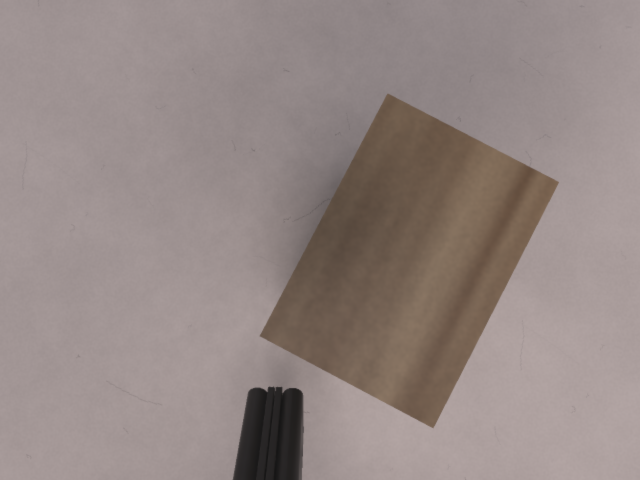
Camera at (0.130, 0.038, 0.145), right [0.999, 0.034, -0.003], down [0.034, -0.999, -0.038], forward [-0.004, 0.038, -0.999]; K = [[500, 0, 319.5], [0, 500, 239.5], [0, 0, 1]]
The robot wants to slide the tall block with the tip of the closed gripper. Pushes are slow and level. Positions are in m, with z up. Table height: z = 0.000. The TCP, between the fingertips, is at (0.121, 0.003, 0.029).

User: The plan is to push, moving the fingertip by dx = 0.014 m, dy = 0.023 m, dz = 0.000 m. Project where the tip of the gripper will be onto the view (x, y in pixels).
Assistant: (342, 310)

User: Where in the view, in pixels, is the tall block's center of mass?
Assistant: (381, 258)

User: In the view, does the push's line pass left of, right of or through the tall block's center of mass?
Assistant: Through it

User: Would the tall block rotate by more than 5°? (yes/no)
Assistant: no

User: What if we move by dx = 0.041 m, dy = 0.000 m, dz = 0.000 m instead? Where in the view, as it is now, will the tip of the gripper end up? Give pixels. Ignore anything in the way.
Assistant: (454, 417)

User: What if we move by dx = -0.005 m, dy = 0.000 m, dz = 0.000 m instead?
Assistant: (255, 410)

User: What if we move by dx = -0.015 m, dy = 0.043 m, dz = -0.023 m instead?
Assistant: (234, 226)

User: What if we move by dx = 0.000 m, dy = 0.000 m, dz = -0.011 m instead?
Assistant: (280, 398)

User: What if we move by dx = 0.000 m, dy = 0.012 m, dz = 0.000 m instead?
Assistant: (279, 358)

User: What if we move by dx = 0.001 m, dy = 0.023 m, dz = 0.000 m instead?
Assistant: (283, 308)
